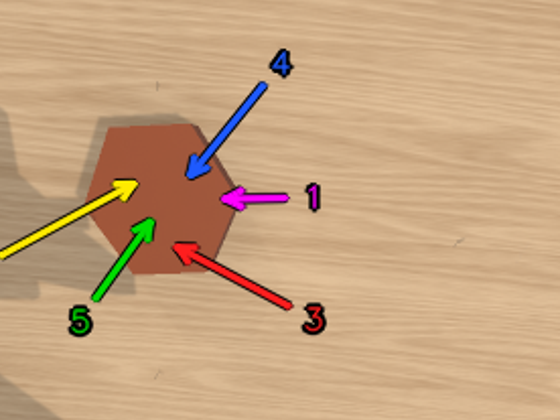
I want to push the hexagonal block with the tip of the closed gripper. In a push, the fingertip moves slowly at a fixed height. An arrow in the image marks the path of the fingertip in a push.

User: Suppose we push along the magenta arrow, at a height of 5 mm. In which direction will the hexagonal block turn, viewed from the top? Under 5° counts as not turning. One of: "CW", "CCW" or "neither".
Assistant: neither
